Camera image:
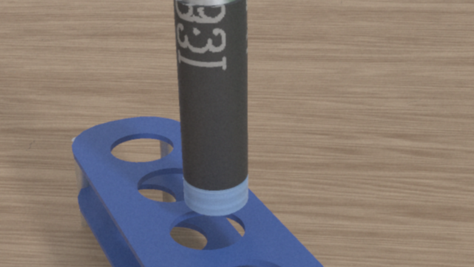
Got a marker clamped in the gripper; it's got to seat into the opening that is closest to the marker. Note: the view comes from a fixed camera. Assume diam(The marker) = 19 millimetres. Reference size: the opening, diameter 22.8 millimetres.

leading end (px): [216, 199]
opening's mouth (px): [207, 228]
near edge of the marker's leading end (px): [216, 216]
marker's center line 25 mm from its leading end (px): [214, 126]
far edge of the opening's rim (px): [206, 209]
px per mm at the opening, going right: 3.3
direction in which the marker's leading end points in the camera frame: [0.04, 0.83, 0.56]
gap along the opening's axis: 8.3 mm
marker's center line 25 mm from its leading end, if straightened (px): [214, 123]
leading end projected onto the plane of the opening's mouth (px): [216, 223]
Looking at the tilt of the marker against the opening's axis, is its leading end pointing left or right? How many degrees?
1° right
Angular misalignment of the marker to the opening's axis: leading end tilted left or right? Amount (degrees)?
1° right
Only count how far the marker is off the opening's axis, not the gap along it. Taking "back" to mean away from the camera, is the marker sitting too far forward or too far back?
too far back
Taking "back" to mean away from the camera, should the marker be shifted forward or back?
forward
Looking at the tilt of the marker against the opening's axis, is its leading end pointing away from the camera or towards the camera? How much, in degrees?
5° away
